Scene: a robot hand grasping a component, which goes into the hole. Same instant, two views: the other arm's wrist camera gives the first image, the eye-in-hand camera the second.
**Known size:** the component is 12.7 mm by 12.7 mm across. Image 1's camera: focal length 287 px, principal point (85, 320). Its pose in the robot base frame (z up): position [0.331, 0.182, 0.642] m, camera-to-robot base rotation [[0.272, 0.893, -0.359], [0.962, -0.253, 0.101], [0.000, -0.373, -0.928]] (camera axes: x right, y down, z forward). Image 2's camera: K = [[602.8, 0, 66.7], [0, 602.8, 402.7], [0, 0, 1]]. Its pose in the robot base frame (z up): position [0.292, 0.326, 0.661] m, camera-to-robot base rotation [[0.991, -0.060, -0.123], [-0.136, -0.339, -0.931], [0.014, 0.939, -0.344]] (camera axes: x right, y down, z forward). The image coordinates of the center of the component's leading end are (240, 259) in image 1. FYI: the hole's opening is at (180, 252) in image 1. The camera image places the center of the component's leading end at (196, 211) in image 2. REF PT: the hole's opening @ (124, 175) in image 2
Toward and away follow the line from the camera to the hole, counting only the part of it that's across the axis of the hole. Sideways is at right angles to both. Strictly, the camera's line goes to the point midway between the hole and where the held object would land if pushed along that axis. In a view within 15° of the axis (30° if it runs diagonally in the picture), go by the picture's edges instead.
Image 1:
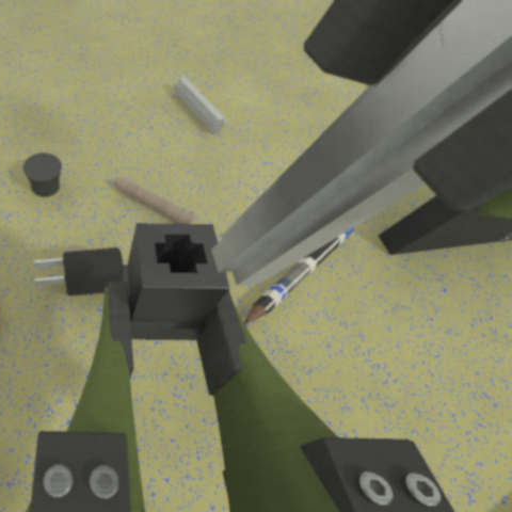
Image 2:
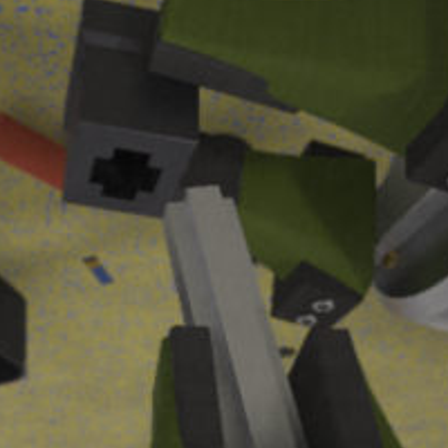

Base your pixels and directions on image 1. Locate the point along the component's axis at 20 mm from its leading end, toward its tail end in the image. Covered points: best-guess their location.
(317, 198)
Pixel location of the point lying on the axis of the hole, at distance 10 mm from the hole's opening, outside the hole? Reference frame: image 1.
(192, 227)
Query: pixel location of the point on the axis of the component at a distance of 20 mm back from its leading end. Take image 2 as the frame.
(218, 295)
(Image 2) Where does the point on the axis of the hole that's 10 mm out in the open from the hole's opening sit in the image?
(122, 214)
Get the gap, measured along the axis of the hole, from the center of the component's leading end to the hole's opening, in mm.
13.1
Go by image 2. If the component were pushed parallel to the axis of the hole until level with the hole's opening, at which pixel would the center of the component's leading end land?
(196, 159)
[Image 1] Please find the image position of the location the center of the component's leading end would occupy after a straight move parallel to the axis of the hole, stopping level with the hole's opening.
(216, 290)
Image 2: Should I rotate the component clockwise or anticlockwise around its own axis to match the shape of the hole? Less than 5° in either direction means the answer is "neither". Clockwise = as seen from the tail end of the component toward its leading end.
Clockwise
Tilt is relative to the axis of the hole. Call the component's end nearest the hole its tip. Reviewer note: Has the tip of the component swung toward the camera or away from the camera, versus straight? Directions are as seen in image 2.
The tip has swung 4° away from the camera.
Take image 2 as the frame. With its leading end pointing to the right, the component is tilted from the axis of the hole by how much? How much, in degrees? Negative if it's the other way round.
-11
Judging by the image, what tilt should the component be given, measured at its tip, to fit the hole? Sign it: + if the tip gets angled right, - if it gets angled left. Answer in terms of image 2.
11°
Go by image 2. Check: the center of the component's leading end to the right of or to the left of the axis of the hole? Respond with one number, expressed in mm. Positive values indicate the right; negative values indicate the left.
14.5
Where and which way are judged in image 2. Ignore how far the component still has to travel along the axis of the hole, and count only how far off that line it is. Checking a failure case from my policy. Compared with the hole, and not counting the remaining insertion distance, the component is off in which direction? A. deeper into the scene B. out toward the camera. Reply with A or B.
B
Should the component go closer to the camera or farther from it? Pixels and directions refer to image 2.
Farther
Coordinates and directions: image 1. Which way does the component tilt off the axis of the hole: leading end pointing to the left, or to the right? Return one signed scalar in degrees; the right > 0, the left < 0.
-11
